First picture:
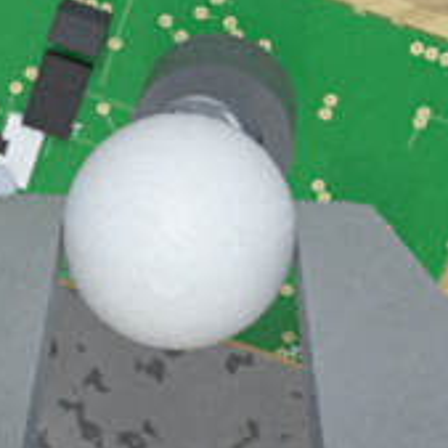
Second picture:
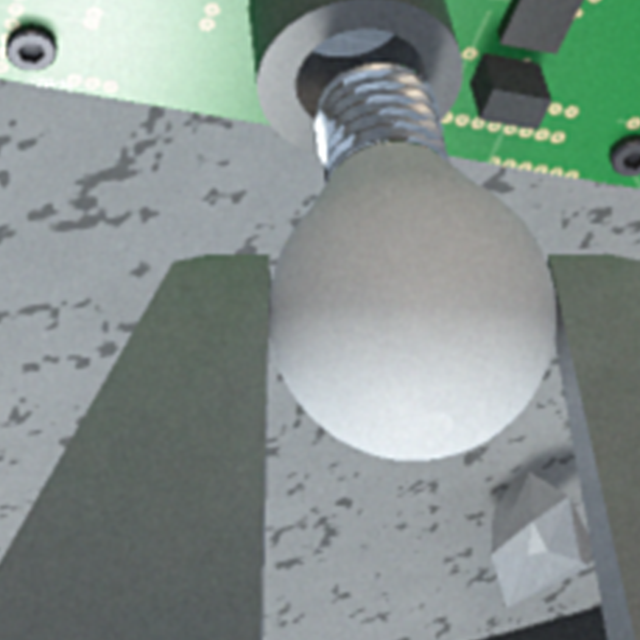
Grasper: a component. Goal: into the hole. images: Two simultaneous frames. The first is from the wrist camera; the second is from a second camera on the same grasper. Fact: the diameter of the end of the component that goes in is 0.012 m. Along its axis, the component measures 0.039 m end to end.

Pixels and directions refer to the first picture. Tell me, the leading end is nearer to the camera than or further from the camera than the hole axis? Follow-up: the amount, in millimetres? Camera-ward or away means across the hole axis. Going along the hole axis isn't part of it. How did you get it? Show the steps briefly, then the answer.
The first picture: leading end at (198, 140), hole at (210, 143)
The second picture: leading end at (375, 105), hole at (360, 81)
Let g be the gap along the axis, d the offset away from the first picture's camera, and s the offset to the right in the first picture
s ≈ -1.4 mm
In the first picture it looks -0.1 mm out along the axis: 0.37 g + 0.93 d + 0.01 s = -0.1
In the second picture it looks 2.6 mm out along the axis: 0.65 g - 0.71 d - 0.28 s = 2.6
Solving: g = 2.3 mm, d = -1.0 mm
So: 1.0 mm nearer

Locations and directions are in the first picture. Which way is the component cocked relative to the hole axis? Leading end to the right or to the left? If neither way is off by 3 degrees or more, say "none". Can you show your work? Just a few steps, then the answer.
Leading end at (198, 140)
30 mm back along its center line: (176, 243)
If it were straight, that would be at (170, 245)
The difference has a component of 4.8 px to the right
At about 9.81 px/mm, that's 4.8 / 9.81 = 0.5 mm
Its back end leans asin(0.5 / 30) = 1° that way, so its leading end points to the left
So: none

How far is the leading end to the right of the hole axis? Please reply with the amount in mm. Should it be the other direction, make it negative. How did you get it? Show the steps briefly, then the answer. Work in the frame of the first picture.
Leading end at (198, 140), hole at (210, 143)
Gap along the axis ≈ 2.3 mm
Pushed straight in, it lands at (200, 133)
Its miss has a component of 11.8 px to the left
Scale that way ≈ 8.2 px/mm
Offset = 11.8 / 8.2 = 1.4 mm
So: -1.4
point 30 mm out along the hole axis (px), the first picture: (184, 247)
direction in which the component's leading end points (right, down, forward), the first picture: [0.08, -0.27, 0.96]
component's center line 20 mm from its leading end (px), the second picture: (401, 255)
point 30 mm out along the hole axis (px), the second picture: (405, 310)
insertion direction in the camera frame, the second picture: [-0.10, -0.60, 0.79]
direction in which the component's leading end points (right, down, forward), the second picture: [-0.08, -0.61, 0.79]
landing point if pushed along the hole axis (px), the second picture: (372, 90)
